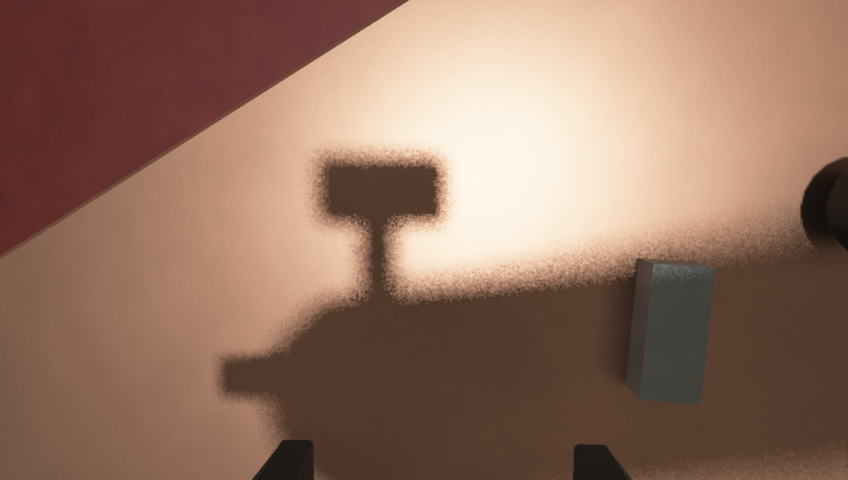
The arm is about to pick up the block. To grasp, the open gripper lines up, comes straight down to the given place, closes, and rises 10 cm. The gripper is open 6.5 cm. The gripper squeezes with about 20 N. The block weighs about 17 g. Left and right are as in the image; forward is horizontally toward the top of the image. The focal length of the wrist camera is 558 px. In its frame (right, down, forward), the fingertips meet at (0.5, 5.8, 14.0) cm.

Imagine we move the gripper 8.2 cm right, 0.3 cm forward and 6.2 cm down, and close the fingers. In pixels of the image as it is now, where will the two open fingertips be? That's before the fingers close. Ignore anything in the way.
(581, 376) and (766, 378)

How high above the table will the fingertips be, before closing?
2.8 cm

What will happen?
The fingers miss it, and close on air.

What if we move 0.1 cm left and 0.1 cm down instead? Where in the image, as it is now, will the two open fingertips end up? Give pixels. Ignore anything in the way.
(311, 465) and (567, 469)

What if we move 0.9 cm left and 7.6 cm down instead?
(336, 368) and (504, 370)

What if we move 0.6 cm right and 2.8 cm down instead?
(353, 422) and (570, 425)

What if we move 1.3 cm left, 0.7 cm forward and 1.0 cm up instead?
(247, 459) and (525, 464)
